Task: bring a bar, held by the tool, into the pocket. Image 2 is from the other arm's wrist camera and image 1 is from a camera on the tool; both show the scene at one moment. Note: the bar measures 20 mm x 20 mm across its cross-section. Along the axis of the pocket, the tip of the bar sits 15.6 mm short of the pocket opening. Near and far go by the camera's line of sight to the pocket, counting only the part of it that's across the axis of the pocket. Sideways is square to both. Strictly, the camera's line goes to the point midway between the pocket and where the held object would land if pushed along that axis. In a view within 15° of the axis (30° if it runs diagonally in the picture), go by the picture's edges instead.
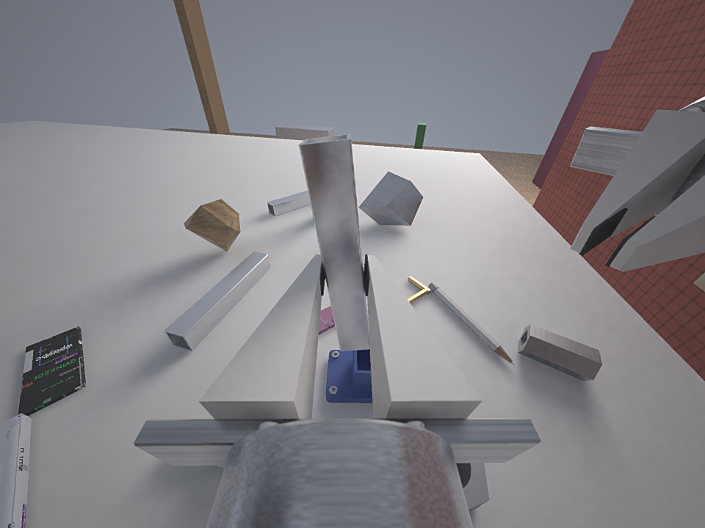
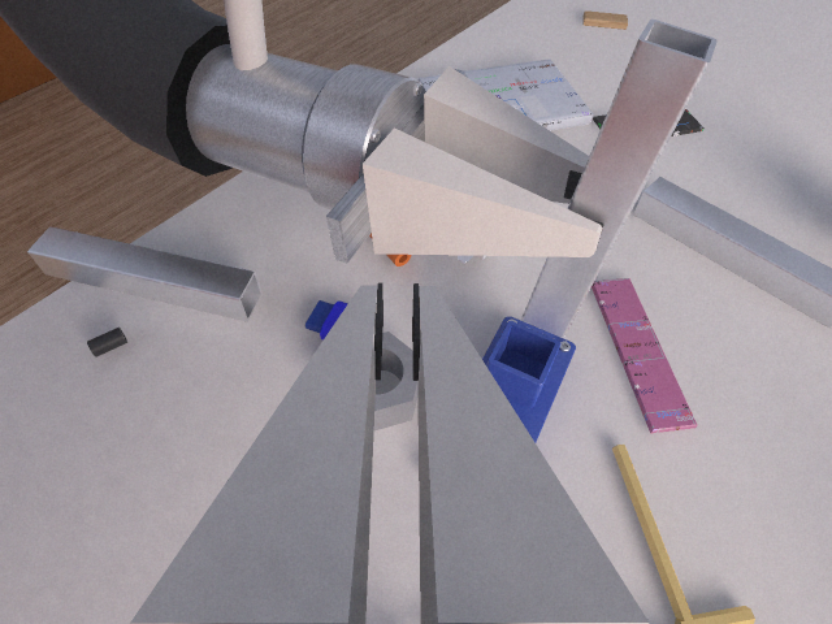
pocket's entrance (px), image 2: (525, 351)

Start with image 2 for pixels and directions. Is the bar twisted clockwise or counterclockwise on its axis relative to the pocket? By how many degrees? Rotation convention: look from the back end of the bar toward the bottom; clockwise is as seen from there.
counterclockwise, 1°
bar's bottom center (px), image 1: (354, 337)

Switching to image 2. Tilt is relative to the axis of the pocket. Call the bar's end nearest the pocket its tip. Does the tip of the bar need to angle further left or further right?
Further right

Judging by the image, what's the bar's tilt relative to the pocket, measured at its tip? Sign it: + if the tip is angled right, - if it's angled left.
-4°
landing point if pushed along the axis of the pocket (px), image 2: (542, 333)
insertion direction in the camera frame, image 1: [-0.03, 0.81, 0.59]
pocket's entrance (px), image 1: (372, 356)
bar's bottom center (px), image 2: (549, 314)
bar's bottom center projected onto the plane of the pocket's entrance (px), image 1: (354, 351)
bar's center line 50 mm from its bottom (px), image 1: (346, 277)

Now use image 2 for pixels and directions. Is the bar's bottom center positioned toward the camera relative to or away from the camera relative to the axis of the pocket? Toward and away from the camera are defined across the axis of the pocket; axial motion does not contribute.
away
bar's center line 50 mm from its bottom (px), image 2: (589, 227)
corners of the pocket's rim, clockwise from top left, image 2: (511, 324), (555, 343), (539, 379), (493, 359)

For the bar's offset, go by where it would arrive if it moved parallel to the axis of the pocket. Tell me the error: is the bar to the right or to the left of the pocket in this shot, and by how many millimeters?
To the right, 5 millimeters

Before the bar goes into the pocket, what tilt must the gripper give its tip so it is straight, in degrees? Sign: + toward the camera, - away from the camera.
-7°

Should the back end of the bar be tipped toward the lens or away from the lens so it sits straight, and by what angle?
Toward the lens, 7°
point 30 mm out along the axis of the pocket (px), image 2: (537, 312)
